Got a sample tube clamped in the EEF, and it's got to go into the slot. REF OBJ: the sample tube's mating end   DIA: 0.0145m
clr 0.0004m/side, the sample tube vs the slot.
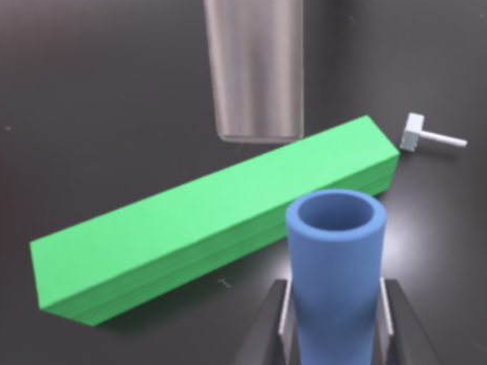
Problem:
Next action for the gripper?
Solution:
Swing the sample tube's tail end 3.3° to the left and 13.3° toward the viewer, pivoting on its tip. Shift the sample tube 13 mm to the right and 3 mm toward the viewer. Then guide it straight in.
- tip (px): [262, 139]
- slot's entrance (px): [335, 210]
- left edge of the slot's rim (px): [297, 212]
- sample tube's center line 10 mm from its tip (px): [258, 76]
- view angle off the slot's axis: 60.2°
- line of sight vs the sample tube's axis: 86.0°
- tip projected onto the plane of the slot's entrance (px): [271, 207]
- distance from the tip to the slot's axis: 13 mm
